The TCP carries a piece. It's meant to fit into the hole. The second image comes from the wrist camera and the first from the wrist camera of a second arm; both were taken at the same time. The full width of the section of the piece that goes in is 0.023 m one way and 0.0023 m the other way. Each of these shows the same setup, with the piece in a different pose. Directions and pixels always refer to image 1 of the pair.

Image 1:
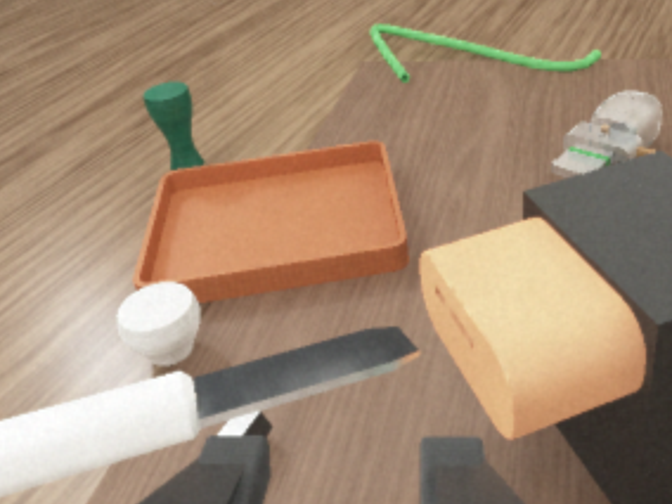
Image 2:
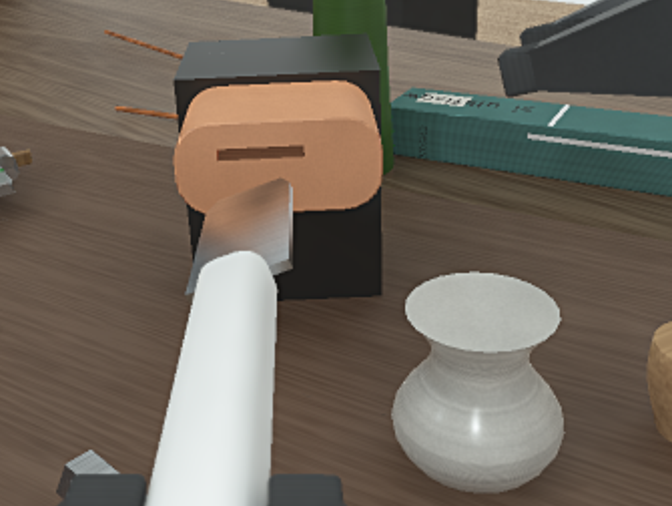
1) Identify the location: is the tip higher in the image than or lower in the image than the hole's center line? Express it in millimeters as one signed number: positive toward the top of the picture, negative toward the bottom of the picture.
-2
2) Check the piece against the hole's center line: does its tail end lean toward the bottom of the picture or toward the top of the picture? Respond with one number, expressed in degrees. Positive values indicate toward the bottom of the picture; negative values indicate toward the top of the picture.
-3
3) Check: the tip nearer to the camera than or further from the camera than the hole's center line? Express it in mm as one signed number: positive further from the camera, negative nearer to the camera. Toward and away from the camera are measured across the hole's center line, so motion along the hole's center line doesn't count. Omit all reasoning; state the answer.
6
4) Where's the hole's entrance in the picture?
(453,315)
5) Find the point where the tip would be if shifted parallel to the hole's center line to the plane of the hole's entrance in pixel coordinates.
(450,325)

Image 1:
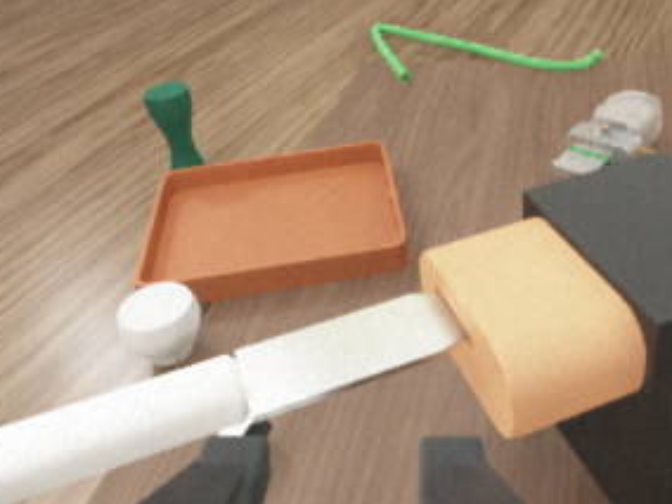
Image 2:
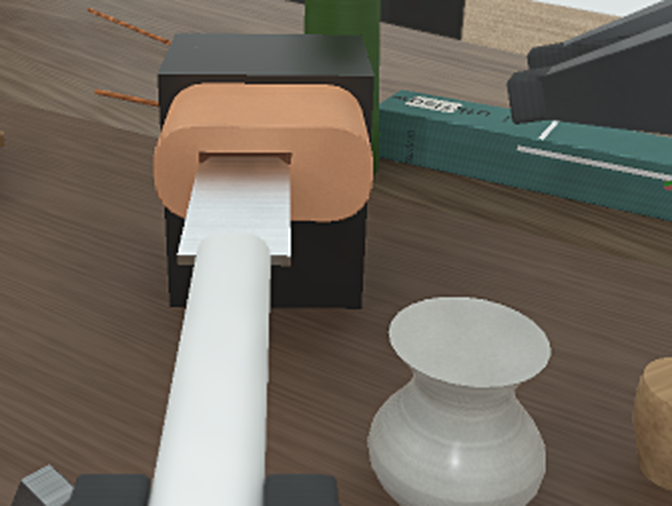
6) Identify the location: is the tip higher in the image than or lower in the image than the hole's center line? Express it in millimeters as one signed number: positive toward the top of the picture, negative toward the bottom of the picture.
0
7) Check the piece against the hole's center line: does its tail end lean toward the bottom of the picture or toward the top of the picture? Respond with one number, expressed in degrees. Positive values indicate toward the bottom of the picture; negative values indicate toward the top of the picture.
0
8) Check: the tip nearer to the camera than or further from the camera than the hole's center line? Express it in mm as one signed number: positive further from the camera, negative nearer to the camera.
0
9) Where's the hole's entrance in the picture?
(453,315)
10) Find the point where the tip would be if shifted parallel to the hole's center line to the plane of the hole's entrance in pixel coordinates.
(453,315)
